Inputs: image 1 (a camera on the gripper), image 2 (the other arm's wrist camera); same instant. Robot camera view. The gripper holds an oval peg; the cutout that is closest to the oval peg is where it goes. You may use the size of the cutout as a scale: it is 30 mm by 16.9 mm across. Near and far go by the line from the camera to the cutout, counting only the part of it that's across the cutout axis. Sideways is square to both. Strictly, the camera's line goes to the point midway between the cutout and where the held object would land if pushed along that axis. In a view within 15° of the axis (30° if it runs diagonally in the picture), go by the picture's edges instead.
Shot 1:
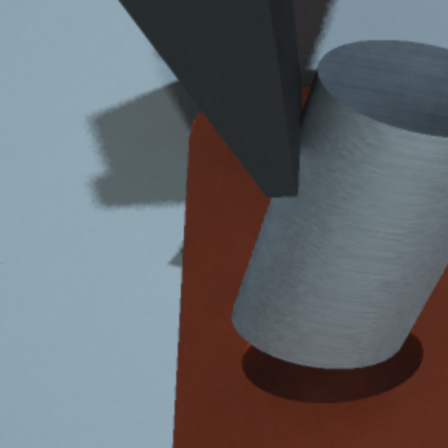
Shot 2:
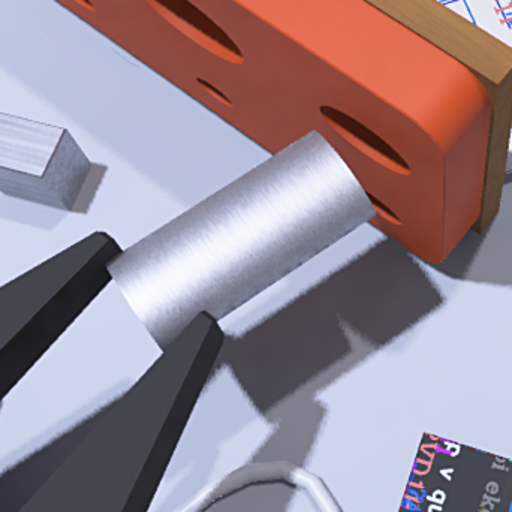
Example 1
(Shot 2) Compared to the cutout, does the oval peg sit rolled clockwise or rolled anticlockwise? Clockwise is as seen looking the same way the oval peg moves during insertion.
Clockwise
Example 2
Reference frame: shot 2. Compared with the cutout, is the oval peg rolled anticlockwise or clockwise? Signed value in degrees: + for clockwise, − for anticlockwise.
3
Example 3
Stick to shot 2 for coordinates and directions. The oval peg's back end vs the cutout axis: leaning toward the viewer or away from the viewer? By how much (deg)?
6 degrees away
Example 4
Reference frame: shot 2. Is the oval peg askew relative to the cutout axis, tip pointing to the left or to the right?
Right
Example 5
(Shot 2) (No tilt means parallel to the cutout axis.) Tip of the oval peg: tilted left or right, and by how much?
Right by 15°
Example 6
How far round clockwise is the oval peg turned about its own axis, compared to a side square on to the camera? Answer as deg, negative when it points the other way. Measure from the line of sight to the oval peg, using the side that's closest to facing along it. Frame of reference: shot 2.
-21
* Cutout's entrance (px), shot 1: (332, 356)
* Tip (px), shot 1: (319, 325)
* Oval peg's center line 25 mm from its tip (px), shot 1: (357, 240)
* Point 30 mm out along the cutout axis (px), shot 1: (321, 259)
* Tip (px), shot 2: (344, 172)
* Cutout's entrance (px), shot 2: (364, 140)
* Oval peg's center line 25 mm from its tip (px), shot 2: (260, 226)
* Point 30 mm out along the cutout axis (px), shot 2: (288, 226)
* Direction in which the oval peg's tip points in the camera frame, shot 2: [0.80, -0.54, 0.25]
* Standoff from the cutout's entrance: 10 mm
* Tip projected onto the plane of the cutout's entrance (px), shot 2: (369, 143)
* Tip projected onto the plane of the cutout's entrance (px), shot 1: (322, 356)
